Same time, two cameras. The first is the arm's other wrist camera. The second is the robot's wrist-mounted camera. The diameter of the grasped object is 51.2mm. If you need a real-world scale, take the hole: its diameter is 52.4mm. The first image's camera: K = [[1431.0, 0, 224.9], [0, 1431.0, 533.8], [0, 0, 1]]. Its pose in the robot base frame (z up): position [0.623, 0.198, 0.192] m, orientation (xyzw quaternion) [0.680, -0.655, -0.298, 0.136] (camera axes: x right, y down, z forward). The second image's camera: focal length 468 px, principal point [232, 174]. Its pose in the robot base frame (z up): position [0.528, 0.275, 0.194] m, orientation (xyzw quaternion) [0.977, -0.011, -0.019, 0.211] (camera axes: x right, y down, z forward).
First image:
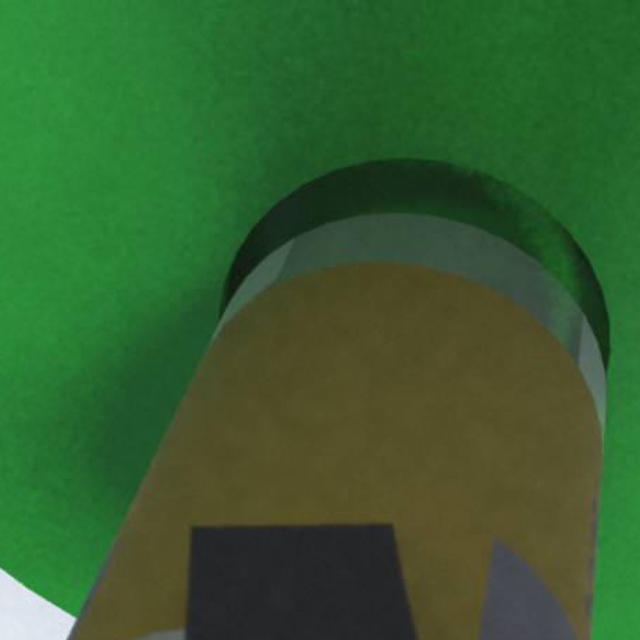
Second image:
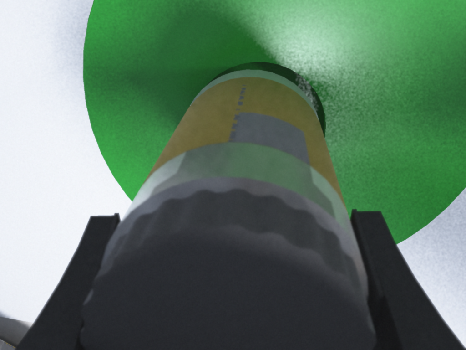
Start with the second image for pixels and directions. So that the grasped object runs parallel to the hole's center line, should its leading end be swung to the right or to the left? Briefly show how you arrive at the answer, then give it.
Leading end at [251, 136]
50 mm back along its center line: [244, 195]
If it were straight, that would be at [252, 197]
The difference has a component of 7.9 px to the left
At about 3.59 px/mm, that's 7.9 / 3.59 = 2.2 mm
Its tail end leans asin(2.2 / 50) = 3° that way, so its leading end points to the right
Answer: left

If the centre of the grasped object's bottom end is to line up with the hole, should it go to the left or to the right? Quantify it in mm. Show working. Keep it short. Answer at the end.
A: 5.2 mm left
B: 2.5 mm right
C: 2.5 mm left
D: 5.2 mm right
Leading end at [251, 136], hole at [257, 130]
Gap along the axis ≈ 6.2 mm
Pushed straight in, it lands at [251, 131]
Its miss has a component of 6.4 px to the left
Scale that way ≈ 2.58 px/mm
Offset = 6.4 / 2.58 = 2.5 mm
Answer: B

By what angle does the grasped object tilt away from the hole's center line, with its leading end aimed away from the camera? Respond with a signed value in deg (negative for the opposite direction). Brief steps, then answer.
If it were straight, the grasped object would be seen about 20° from end-on
It's seen about 19° from end-on
Its tail end leans 20 - 19 = 1° nearer to the camera, so its leading end points further from the camera
Answer: +1

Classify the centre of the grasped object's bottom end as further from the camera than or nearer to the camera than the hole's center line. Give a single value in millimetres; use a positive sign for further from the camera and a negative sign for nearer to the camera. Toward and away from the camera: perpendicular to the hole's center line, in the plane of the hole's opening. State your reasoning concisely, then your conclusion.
The second image: leading end at [251, 136], hole at [257, 130]
The first image: leading end at [405, 386], hole at [408, 346]
Let g be the gap along the axis, d the offset away from the second image's camera, and s the offset to the right in the second image
s ≈ -2.5 mm
In the second image it looks 2.4 mm out along the axis: 0.32 g + 0.95 d + 0.02 s = 2.4
In the first image it looks 5.0 mm out along the axis: 0.48 g - 0.18 d - 0.86 s = 5.0
Solving: g = 6.1 mm, d = 0.5 mm
Answer: +0.5
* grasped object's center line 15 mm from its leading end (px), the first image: [388, 450]
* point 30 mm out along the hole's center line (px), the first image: [376, 467]
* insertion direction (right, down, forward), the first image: [0.23, -0.58, 0.78]
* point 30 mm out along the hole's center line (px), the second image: [259, 159]
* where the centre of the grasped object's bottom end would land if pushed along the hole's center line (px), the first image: [411, 363]
